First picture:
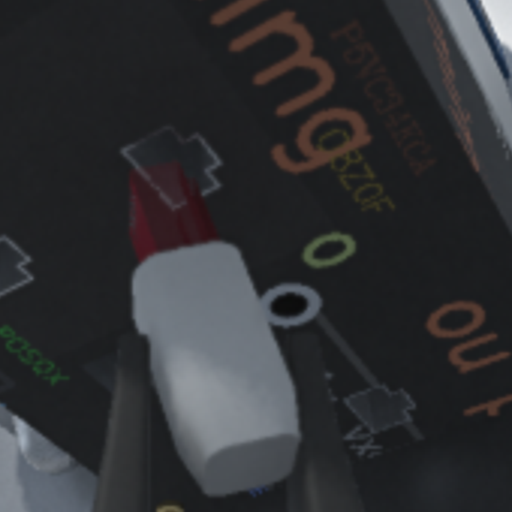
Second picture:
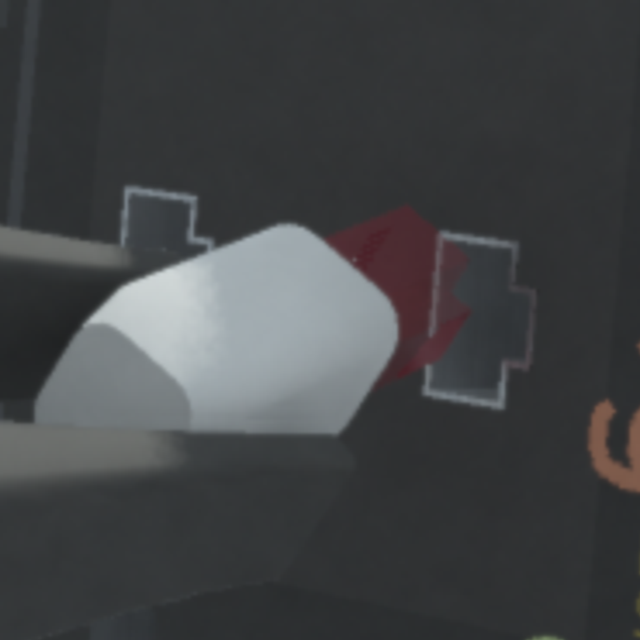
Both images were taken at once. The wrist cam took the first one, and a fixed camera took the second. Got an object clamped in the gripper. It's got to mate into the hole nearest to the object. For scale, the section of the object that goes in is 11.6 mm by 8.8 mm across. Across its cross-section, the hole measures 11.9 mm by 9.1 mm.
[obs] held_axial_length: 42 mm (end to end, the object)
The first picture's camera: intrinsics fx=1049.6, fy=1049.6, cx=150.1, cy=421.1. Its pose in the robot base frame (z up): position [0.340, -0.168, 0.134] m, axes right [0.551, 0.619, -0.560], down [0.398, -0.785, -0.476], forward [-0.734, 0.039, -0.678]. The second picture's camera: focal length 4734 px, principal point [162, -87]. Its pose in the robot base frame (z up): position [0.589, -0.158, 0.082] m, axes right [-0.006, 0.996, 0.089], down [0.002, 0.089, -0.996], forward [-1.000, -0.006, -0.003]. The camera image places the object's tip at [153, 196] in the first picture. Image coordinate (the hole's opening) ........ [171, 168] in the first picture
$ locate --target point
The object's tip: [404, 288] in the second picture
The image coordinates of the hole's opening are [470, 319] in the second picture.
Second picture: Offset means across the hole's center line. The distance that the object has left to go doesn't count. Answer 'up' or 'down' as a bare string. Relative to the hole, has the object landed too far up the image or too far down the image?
up
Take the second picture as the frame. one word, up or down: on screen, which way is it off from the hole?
up
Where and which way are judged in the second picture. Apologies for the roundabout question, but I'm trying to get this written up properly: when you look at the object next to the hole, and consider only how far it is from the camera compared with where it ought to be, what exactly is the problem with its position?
It's too far from the camera
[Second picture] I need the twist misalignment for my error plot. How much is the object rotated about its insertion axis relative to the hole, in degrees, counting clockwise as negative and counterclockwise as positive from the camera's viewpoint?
-34°
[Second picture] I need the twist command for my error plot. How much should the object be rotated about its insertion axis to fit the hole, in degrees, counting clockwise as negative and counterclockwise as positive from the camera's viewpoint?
34°
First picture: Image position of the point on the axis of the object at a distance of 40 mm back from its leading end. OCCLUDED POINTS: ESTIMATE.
[245, 451]
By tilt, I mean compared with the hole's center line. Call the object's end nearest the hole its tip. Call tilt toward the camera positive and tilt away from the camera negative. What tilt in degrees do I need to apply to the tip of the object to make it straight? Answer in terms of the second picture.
+9°
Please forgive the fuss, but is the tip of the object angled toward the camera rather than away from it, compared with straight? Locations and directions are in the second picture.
No
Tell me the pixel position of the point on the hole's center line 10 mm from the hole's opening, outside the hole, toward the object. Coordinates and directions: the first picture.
[172, 220]
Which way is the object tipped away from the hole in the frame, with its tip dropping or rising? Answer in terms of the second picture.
rising
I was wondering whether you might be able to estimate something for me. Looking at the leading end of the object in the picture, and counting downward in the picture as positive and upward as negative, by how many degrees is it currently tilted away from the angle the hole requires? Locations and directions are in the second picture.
-12°
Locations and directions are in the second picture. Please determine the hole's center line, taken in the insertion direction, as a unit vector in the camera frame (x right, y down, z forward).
[0.67, 0.06, 0.74]
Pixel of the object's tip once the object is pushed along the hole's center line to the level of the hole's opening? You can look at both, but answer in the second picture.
[457, 288]
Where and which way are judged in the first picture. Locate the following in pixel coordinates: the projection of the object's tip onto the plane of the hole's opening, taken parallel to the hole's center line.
[153, 162]
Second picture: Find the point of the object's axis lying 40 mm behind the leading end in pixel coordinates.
[126, 408]
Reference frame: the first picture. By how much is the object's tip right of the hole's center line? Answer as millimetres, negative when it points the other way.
-2.5
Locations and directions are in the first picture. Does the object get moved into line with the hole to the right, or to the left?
right
